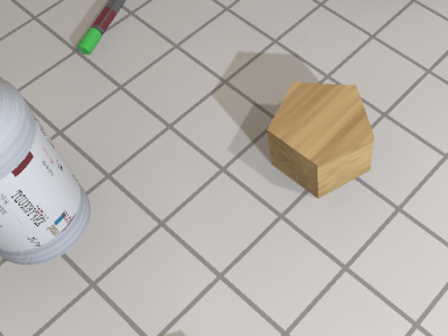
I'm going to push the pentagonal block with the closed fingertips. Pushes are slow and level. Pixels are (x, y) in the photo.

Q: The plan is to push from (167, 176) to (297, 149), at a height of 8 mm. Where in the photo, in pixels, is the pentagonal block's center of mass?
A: (321, 137)

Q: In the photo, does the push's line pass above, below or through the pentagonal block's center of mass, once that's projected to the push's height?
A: Through it

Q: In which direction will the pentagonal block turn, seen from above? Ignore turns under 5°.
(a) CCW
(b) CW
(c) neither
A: c
